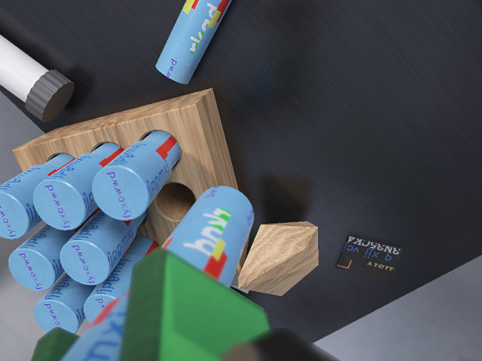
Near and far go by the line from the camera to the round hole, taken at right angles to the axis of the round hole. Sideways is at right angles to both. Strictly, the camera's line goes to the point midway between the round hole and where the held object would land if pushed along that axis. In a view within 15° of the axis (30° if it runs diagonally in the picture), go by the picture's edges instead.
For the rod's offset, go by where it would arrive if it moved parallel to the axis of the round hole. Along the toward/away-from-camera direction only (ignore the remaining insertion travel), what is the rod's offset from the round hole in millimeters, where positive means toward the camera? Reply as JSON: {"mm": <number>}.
{"mm": 39.4}
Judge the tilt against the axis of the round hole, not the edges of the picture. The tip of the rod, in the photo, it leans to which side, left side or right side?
right
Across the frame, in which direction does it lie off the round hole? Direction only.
right
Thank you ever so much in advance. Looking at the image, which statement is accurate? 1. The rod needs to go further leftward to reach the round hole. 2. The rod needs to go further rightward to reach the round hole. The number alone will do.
1
